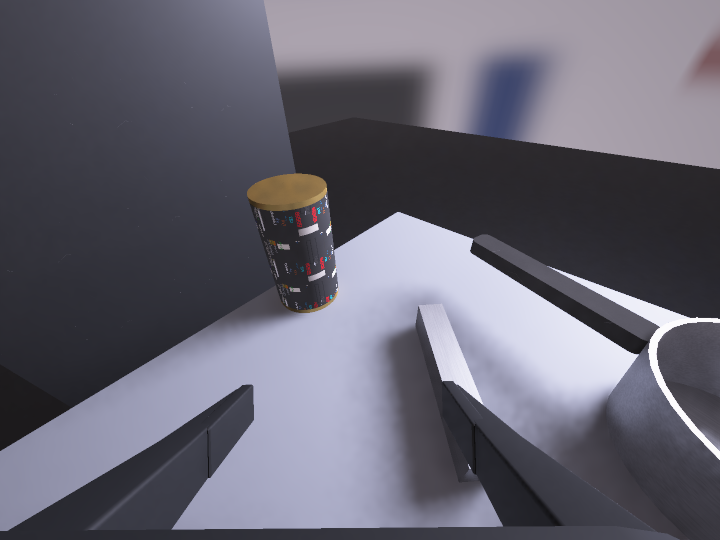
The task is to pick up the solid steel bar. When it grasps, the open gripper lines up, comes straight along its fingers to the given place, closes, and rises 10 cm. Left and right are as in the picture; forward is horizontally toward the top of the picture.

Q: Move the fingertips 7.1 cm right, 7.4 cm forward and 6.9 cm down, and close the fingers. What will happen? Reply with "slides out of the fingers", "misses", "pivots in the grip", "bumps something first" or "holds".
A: holds
